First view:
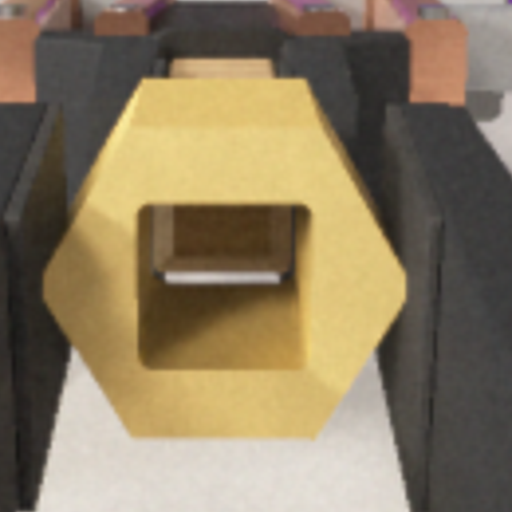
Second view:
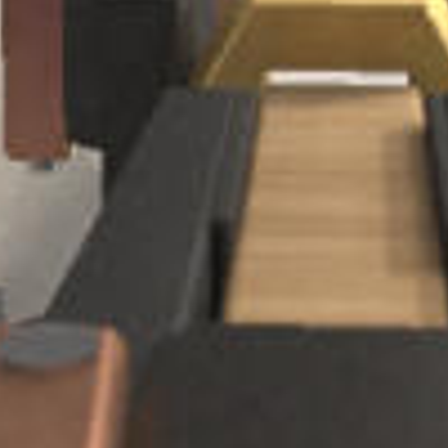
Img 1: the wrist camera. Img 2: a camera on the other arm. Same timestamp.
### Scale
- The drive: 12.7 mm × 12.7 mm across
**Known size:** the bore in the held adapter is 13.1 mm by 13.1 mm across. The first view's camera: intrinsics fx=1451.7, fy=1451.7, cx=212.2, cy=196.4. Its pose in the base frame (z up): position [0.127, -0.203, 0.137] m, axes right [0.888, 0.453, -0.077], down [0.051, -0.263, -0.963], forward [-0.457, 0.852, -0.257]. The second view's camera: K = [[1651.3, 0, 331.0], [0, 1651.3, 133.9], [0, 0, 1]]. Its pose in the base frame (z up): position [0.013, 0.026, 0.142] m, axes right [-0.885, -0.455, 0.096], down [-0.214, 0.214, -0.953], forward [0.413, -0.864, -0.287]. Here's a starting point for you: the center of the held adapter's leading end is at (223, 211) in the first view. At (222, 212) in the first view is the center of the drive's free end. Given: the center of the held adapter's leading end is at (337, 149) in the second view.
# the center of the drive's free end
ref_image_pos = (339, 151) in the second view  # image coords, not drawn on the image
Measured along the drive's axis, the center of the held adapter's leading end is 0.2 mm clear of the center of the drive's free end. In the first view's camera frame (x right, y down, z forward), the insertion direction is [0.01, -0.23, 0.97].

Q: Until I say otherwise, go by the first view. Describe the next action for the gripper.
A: It's lined up and straight, so guide it straight on.
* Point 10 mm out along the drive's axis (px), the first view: (222, 241)
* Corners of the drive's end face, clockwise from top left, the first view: (163, 155), (280, 155), (279, 267), (164, 267)
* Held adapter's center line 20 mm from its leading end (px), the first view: (224, 275)
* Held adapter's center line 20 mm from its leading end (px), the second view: (338, 81)
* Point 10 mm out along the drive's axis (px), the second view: (339, 114)
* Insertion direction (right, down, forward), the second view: [-0.01, 0.31, -0.95]
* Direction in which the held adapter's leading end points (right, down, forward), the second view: [-0.01, 0.31, -0.95]
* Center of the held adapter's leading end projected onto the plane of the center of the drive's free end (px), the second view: (337, 149)
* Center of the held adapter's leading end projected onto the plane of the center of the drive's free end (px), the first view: (223, 210)
